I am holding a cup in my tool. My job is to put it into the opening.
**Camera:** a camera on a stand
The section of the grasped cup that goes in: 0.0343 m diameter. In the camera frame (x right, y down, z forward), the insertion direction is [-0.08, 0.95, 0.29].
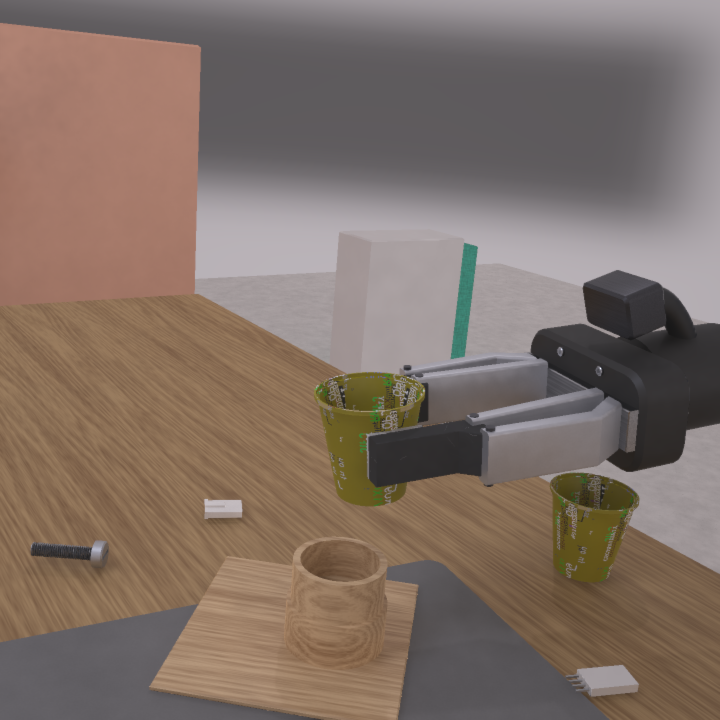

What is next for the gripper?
Tilt the cup's back end 6 degrees right and 2 degrees away from the camera, pivoting on its leading end. Shift the cup 12.0 mm left and 9.5 mm towards the camera. Then guide it straight in.

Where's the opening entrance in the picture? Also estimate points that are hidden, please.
(340, 560)

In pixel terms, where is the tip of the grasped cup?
(371, 489)

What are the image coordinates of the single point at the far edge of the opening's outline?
(342, 540)

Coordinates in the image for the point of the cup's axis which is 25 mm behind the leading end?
(370, 443)

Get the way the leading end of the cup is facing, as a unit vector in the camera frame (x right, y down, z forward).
[0.02, 0.95, 0.32]

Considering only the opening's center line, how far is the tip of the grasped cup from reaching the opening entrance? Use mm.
34.9 mm

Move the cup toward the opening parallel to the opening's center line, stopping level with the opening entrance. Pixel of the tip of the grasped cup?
(365, 552)

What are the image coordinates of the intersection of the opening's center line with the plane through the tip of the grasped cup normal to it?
(345, 495)
